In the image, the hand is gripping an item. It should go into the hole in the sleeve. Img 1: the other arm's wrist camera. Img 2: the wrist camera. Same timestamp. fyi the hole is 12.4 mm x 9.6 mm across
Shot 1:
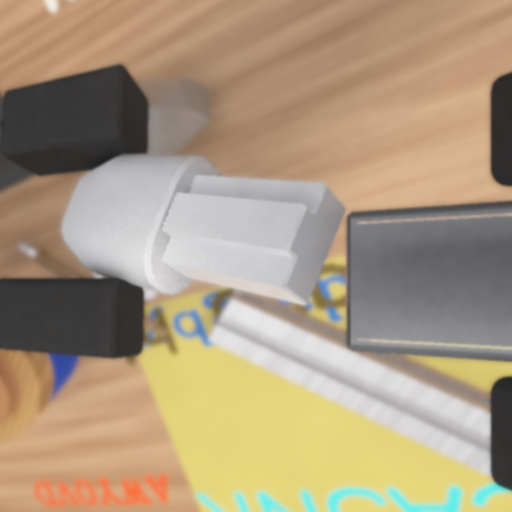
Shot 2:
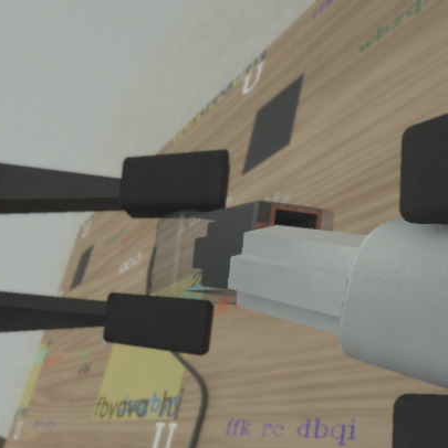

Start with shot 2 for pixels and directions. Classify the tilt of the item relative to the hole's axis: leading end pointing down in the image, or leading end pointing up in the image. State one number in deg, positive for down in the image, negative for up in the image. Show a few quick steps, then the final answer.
Leading end at (254, 265)
20 mm back along its center line: (429, 300)
If it were straight, that would be at (404, 255)
The difference has a component of 47.5 px down in the image
At about 8.84 px/mm, that's 47.5 / 8.84 = 5.4 mm
Its tail end leans asin(5.4 / 20) = 16° that way, so its leading end points up in the image
Answer: -16

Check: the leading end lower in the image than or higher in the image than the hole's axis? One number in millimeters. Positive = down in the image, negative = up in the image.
+2.0

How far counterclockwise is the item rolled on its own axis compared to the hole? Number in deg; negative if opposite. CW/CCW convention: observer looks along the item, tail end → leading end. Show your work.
Across its leading end, its midline runs from (250, 300) to (259, 228)
Matched to the hole, that would run from (242, 301) to (266, 228)
So it's rolled about 17° counterclockwise
Answer: +17

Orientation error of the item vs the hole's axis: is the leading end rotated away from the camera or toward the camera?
Toward

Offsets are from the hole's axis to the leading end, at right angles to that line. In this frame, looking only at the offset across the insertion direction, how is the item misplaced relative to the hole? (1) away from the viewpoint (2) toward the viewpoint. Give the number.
2
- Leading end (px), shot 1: (317, 246)
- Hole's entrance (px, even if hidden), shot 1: (351, 281)
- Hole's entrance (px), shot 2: (292, 249)
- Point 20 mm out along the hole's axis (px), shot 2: (446, 234)
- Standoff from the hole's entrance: 2.4 mm
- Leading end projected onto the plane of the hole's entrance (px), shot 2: (242, 266)
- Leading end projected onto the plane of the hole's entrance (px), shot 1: (345, 245)
